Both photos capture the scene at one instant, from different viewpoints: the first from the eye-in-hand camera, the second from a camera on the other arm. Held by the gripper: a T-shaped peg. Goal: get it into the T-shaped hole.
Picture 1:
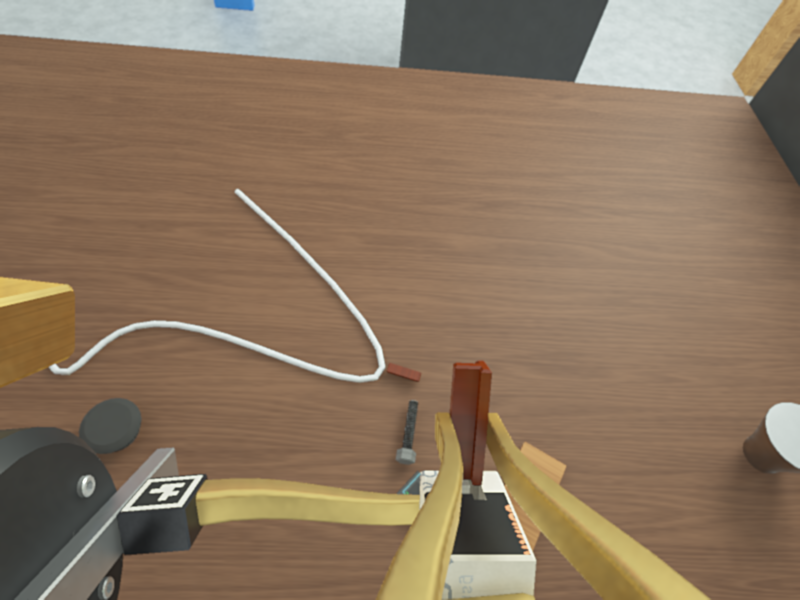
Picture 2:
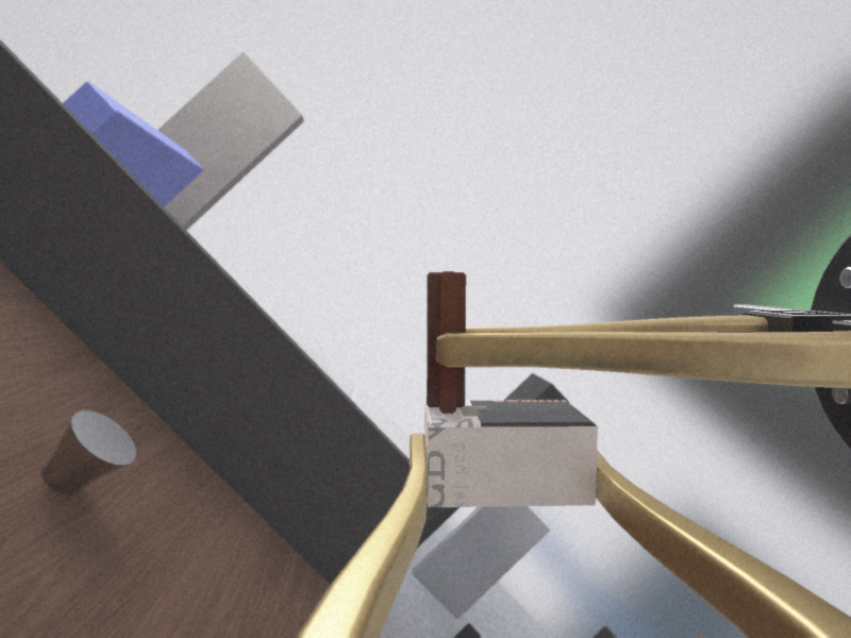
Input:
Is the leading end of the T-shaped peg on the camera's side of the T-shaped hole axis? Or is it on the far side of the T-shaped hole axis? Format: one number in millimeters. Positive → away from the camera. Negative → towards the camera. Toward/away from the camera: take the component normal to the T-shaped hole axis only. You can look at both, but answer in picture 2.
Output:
-0.3
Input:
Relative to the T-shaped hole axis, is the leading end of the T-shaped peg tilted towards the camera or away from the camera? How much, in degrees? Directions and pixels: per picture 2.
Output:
2° towards
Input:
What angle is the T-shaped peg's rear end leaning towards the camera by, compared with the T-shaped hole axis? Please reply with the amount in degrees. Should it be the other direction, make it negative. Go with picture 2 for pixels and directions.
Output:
-2
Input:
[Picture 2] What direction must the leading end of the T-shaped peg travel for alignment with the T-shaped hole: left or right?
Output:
Right
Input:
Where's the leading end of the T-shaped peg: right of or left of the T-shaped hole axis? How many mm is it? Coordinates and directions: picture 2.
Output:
4.7 mm left
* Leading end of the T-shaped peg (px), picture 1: [462, 477]
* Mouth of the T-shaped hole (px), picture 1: [464, 489]
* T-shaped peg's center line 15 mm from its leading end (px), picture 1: [467, 417]
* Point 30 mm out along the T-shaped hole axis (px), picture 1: [471, 362]
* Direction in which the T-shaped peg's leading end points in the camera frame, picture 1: [-0.05, 0.98, 0.17]
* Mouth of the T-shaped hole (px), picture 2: [469, 410]
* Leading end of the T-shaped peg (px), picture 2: [446, 409]
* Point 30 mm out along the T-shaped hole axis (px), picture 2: [471, 262]
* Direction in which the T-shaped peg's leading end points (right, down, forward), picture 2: [0.00, 1.00, 0.06]
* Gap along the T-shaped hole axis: 0.2 mm
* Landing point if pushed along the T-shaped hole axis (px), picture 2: [446, 410]
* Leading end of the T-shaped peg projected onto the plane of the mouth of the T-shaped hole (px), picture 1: [462, 478]
